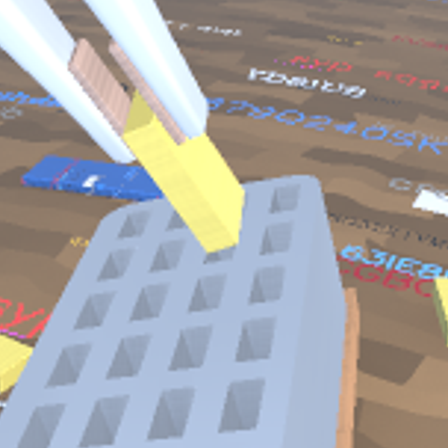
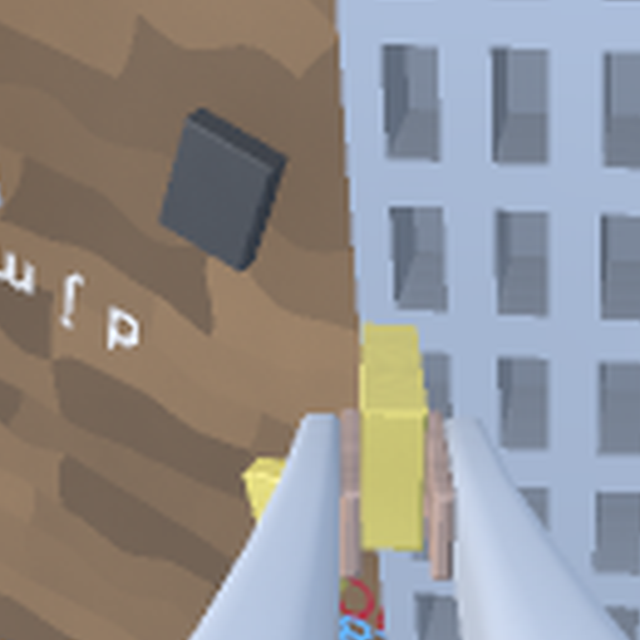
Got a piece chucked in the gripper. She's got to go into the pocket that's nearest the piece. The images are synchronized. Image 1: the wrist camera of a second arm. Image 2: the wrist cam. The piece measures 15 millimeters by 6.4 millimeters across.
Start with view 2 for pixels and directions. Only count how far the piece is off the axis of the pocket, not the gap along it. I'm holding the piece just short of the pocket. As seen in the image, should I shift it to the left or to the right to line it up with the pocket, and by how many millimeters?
To the left, 1.2 mm

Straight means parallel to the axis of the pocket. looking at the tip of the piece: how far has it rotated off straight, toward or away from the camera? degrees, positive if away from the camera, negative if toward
+18.8°

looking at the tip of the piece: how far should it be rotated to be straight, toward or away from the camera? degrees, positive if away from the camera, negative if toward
-18.8°

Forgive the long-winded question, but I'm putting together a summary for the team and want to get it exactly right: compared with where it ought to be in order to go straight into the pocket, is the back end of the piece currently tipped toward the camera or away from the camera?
Toward

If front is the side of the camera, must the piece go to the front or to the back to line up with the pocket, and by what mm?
To the front, 2.7 mm.

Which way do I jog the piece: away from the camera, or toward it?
toward

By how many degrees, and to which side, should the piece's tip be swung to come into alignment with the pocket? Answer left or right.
6.7 degrees, right

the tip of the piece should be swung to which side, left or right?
right
